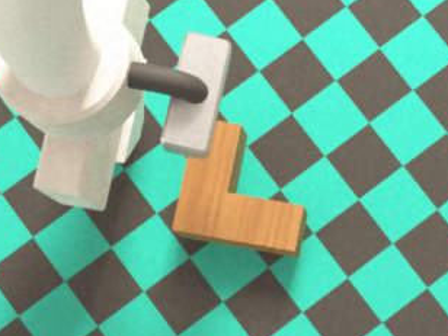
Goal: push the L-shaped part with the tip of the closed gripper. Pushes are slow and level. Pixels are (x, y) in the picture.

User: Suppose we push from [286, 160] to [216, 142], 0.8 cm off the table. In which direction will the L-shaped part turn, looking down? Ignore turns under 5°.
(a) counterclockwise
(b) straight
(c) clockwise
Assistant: a
